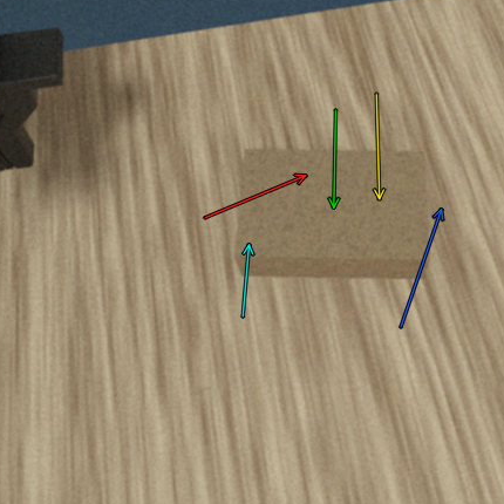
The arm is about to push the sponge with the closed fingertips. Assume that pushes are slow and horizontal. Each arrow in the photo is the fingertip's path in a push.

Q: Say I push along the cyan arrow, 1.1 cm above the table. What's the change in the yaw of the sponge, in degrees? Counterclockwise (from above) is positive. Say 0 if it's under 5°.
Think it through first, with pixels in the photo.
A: The push goes from (242, 316) to (249, 244).
In the photo, it goes mostly up.
The center of mass is at (333, 213).
The push's line passes left of the center of mass.
Pushing up, left of the center of mass, turns it clockwise.
Answer: -16
